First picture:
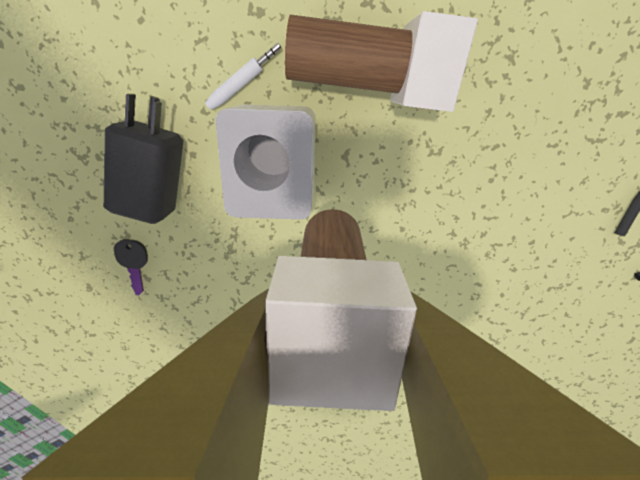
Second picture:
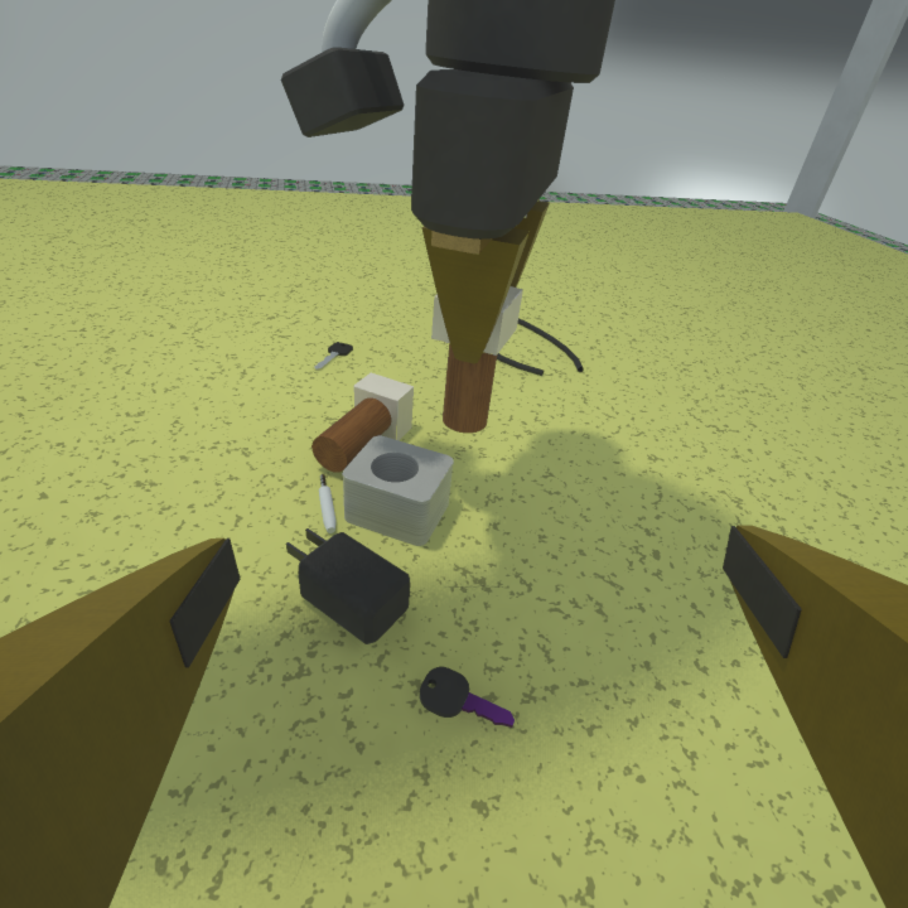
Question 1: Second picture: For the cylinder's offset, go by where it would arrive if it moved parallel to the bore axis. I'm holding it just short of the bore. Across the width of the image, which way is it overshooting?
To the right.
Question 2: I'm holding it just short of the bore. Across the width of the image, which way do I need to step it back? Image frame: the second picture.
To the left.
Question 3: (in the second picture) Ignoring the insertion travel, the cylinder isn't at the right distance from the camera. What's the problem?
It's too far from the camera.
